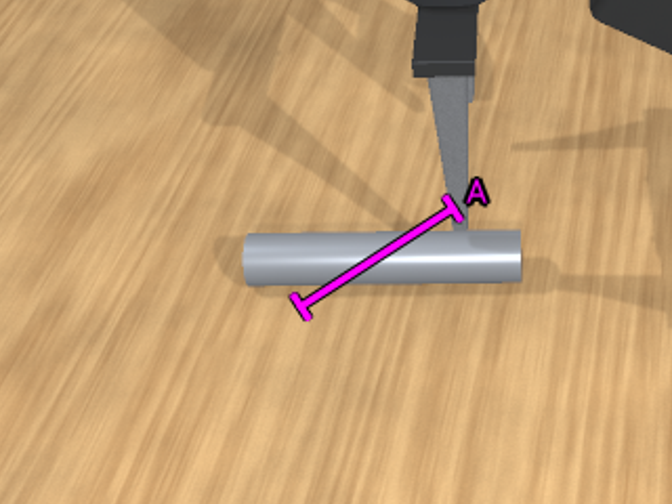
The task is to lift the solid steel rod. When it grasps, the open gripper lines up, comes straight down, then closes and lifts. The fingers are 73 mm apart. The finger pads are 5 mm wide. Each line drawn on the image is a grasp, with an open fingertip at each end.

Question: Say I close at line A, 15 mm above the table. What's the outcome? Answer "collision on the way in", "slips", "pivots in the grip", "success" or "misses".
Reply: slips
